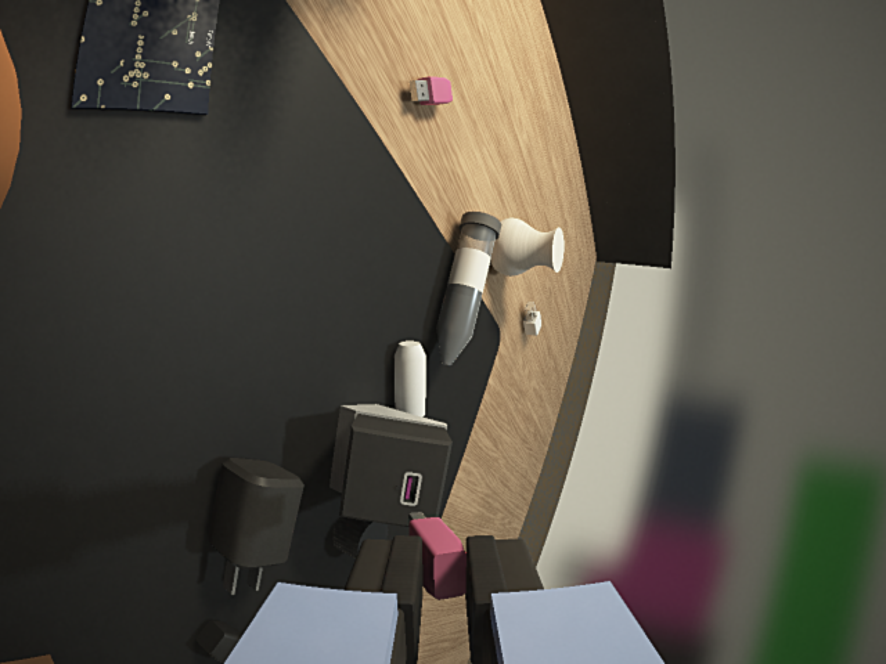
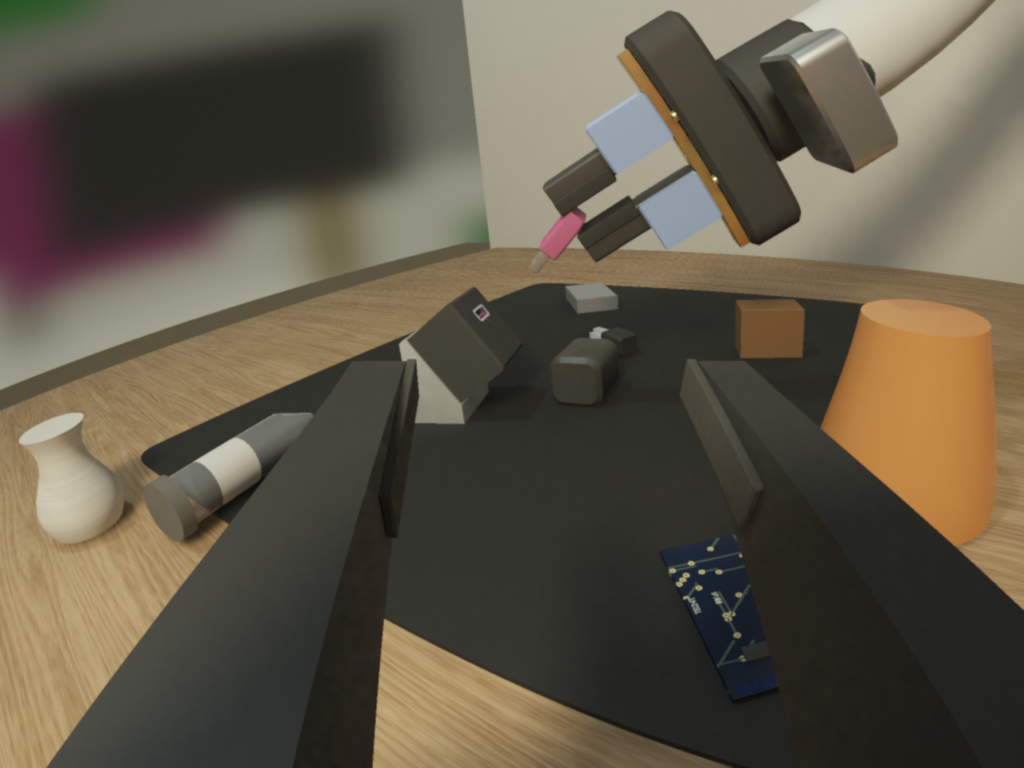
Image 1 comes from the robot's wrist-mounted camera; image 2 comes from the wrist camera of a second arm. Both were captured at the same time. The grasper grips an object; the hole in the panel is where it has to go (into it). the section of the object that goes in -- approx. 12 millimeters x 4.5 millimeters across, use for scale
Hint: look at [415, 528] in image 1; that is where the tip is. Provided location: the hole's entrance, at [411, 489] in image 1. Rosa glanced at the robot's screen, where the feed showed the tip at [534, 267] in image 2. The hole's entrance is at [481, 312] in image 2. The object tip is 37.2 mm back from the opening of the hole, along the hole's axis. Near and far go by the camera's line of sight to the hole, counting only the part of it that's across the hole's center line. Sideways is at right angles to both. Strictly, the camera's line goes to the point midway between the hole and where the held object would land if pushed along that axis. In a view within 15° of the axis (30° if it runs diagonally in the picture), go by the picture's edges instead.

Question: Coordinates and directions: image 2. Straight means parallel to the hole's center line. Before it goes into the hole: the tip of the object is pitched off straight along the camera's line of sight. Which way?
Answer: Away from the lens

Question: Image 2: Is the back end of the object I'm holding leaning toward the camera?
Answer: Yes.

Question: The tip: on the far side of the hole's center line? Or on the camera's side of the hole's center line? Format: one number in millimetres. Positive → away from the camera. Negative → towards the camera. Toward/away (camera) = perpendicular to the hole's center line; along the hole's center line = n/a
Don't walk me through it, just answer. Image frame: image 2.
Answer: 0.6

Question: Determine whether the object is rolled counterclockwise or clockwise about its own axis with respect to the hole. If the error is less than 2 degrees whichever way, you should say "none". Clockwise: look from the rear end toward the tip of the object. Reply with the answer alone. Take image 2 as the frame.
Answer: counterclockwise

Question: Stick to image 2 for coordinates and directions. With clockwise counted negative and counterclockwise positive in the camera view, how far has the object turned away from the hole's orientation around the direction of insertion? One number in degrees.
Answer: +10°

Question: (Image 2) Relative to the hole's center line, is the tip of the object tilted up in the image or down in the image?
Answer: down

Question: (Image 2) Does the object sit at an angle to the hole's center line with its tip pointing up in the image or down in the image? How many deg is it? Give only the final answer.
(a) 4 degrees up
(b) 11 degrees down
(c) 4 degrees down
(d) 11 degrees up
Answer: b
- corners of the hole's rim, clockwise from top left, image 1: [407, 474], [419, 476], [414, 503], [402, 501]
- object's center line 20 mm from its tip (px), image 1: [432, 552]
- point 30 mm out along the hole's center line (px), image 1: [413, 518]
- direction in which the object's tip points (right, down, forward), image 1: [-0.30, 0.10, 0.95]
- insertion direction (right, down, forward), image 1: [-0.10, 0.04, 0.99]
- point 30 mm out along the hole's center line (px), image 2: [523, 277]
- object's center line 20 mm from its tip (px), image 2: [558, 237]
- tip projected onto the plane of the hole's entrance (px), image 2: [481, 311]
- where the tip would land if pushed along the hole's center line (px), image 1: [411, 490]
